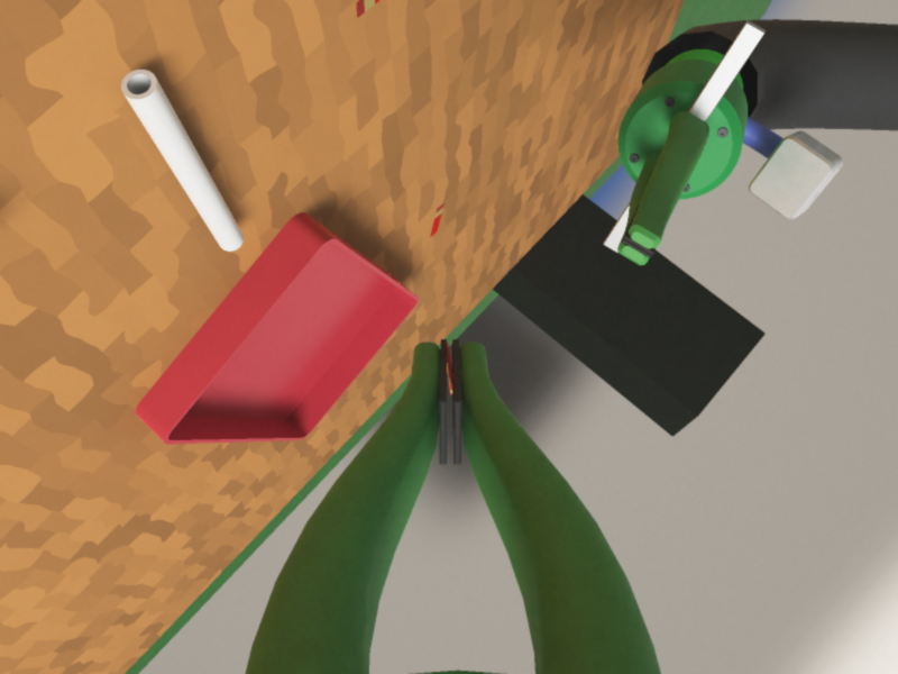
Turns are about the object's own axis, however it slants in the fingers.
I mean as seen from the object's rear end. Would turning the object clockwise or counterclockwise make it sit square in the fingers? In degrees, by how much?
8° clockwise
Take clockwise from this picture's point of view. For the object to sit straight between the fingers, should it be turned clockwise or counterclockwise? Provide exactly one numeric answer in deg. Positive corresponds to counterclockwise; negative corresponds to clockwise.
-8
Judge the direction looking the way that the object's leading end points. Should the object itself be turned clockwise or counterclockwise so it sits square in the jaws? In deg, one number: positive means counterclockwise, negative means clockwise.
-8
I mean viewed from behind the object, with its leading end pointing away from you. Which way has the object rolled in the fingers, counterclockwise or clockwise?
counterclockwise
